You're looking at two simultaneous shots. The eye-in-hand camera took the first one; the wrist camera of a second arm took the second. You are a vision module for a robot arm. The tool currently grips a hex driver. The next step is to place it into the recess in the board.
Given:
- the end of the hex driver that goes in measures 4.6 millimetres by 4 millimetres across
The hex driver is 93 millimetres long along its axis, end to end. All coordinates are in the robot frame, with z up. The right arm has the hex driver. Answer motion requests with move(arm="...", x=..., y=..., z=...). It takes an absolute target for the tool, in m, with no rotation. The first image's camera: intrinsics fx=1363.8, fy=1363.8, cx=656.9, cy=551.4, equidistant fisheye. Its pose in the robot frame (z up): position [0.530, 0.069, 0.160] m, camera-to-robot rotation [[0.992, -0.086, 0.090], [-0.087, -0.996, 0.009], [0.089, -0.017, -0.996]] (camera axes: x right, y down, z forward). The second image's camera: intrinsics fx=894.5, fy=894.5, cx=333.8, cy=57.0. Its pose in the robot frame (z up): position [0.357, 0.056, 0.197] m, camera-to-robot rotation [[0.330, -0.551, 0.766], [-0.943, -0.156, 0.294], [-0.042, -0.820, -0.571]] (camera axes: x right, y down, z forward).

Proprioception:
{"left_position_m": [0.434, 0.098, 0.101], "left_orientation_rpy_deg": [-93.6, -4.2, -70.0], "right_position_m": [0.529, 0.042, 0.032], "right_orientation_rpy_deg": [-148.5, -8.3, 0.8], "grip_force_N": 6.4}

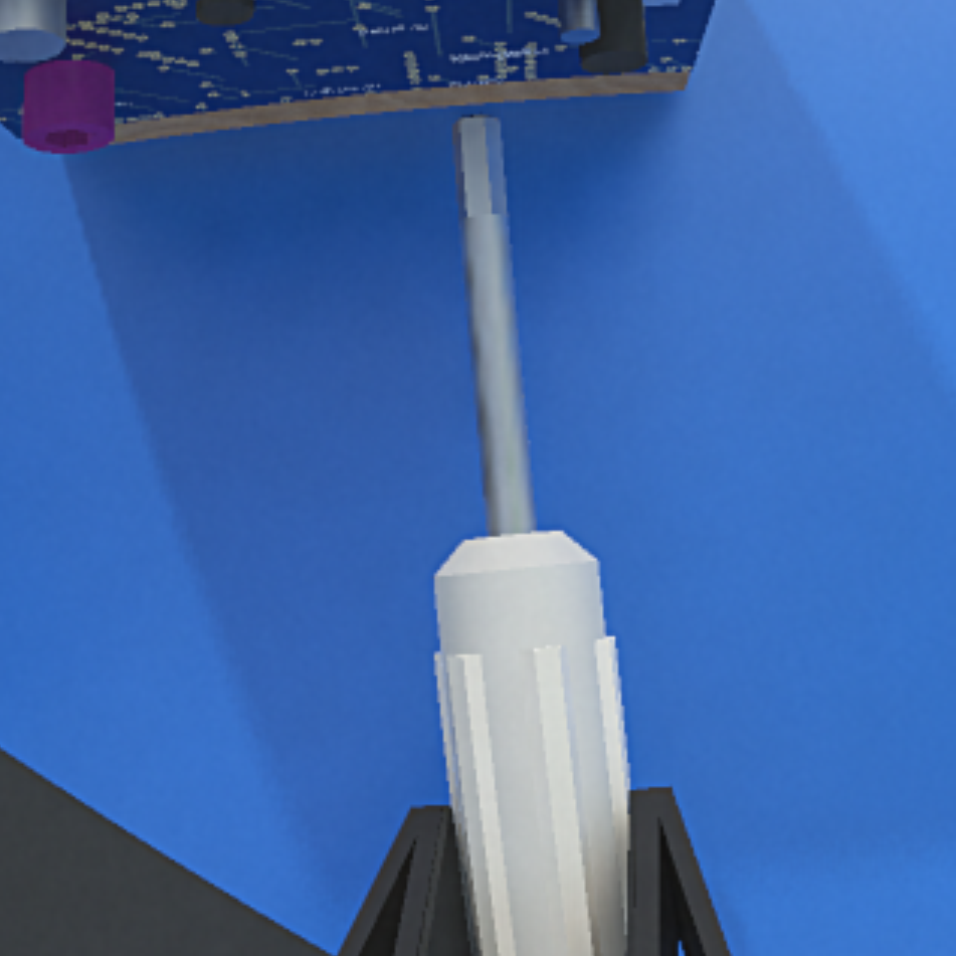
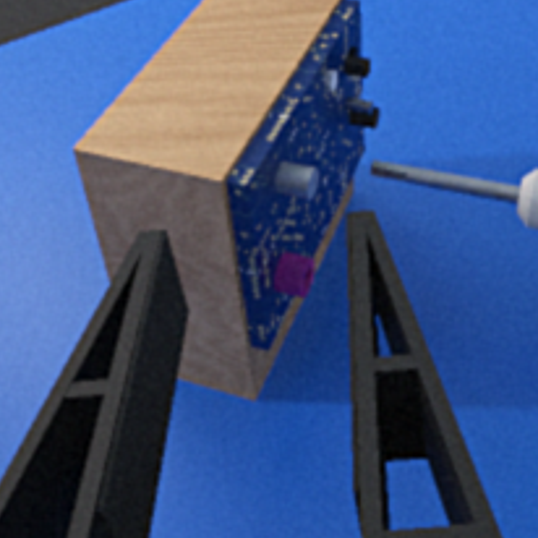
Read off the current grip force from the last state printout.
6.4 N
